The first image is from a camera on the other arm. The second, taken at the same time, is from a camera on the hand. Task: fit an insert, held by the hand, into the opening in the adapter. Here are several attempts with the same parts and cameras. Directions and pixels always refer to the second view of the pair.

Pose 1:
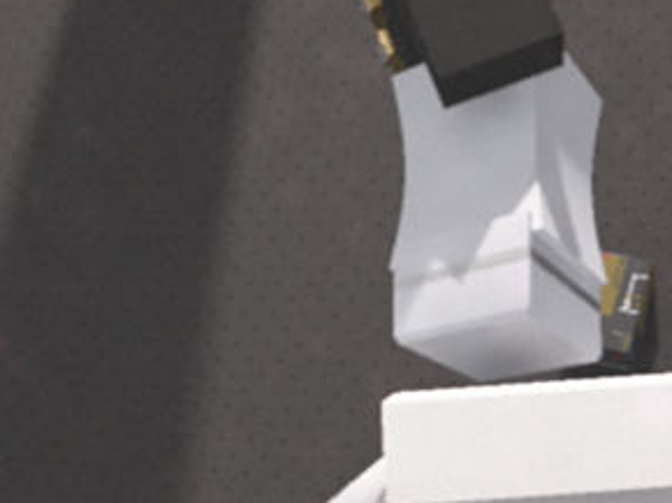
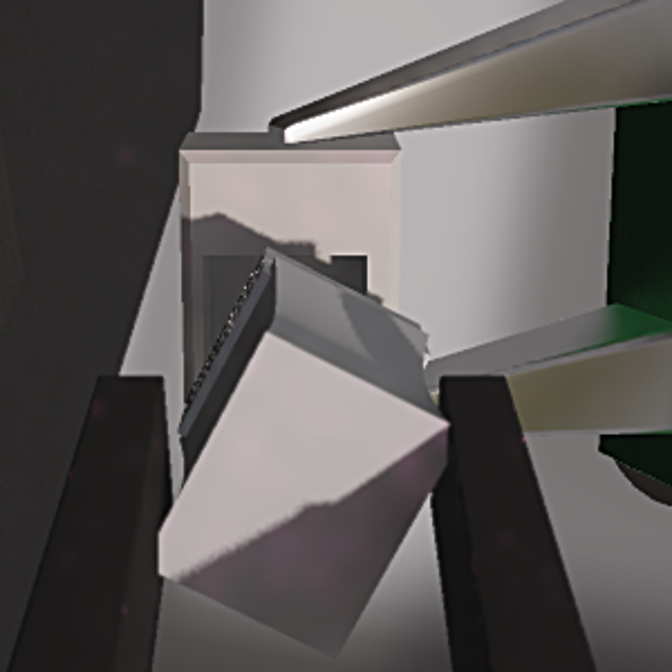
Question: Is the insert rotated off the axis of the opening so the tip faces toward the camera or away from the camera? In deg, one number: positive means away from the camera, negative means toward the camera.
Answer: 3
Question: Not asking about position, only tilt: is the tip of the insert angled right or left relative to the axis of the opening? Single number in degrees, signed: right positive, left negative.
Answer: 0
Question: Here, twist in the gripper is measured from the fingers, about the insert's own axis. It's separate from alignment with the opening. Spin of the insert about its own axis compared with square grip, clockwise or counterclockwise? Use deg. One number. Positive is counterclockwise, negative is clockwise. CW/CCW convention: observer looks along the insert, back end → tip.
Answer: -27
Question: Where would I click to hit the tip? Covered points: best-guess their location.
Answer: (303, 356)
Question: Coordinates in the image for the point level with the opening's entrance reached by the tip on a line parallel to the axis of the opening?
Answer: (303, 334)
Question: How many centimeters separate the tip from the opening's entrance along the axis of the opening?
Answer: 1.01 cm

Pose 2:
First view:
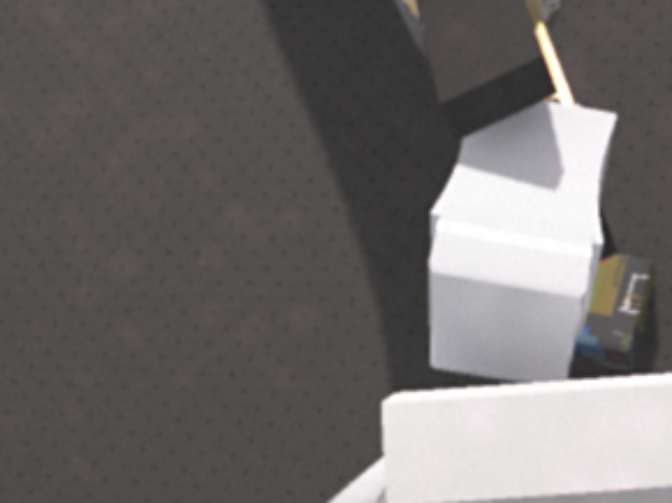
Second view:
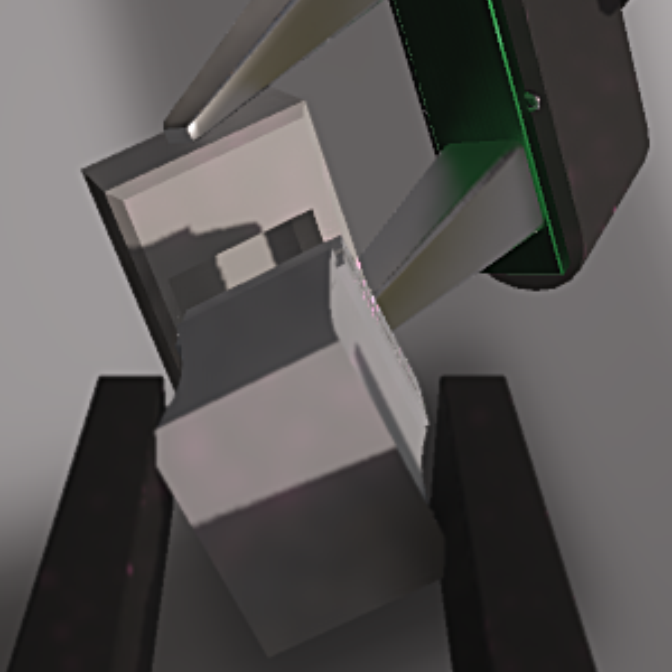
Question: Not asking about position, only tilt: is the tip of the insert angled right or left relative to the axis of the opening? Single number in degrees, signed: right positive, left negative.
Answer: 24
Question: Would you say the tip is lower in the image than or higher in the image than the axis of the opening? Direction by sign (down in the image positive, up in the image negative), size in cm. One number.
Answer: 0.00
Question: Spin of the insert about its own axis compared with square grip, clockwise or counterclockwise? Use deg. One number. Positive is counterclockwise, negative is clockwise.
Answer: 27
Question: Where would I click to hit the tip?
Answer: (302, 343)
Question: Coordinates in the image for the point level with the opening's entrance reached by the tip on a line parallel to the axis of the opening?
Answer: (267, 311)
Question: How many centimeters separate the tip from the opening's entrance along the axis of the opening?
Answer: 1.44 cm

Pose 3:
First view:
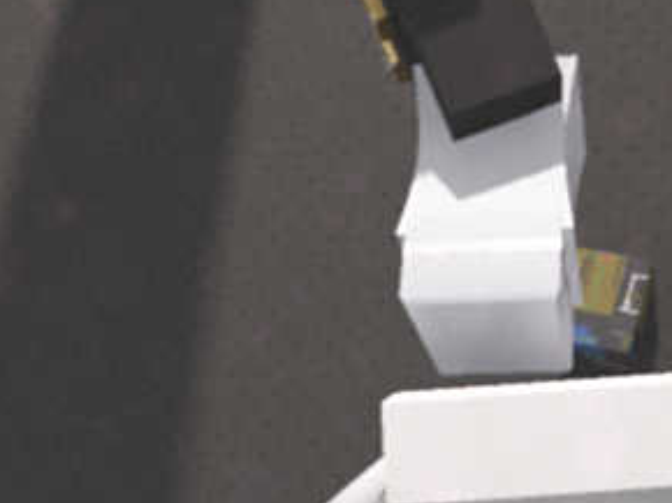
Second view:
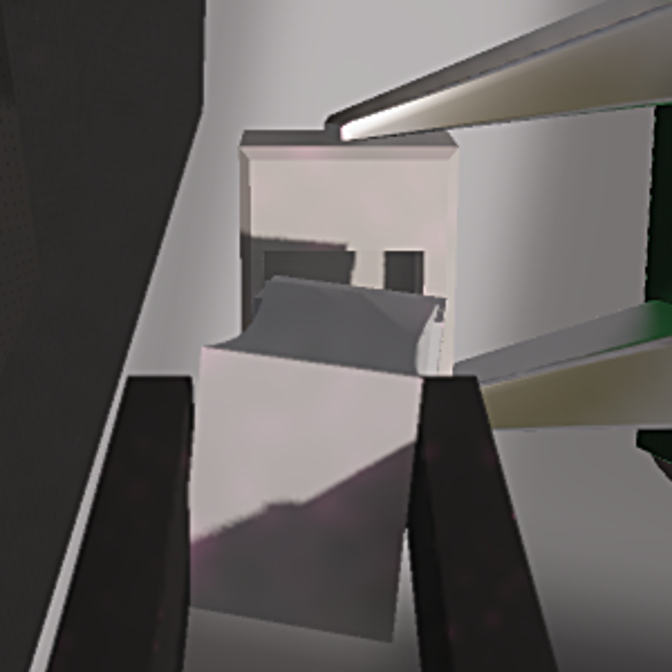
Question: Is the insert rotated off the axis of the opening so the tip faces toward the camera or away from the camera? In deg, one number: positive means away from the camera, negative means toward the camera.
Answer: 7
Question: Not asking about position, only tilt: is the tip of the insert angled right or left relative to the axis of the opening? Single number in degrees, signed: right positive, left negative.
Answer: 9
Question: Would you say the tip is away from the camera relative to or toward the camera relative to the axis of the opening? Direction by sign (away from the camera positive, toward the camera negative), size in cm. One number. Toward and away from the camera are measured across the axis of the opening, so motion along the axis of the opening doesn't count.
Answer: 0.17
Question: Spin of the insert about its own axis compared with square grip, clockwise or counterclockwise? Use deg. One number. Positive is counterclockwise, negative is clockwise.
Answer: -6
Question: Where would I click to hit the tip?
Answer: (352, 367)
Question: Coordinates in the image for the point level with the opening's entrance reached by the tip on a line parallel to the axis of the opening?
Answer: (348, 337)
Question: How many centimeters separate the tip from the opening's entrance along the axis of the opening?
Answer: 1.32 cm

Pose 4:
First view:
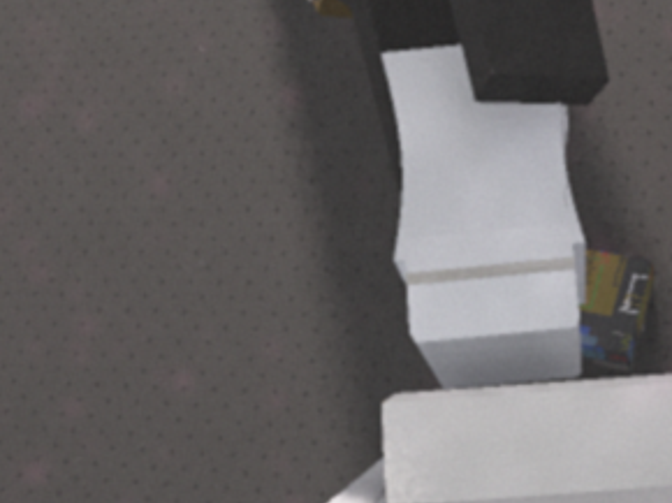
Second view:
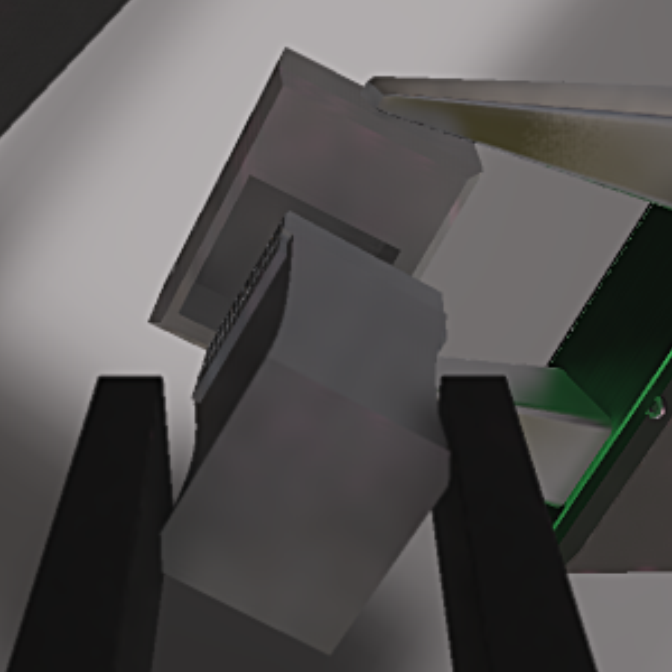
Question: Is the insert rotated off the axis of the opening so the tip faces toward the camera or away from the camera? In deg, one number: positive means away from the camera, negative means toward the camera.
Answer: -1
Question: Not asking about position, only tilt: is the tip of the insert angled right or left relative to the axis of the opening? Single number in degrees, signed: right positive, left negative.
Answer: 1
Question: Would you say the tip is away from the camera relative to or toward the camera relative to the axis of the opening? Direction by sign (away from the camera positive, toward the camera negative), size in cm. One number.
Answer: 0.18
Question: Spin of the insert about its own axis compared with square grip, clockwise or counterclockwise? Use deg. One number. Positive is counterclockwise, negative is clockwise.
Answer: -29
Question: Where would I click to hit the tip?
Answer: (323, 317)
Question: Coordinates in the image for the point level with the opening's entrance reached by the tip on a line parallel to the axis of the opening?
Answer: (324, 297)
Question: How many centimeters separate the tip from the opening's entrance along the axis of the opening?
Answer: 0.75 cm
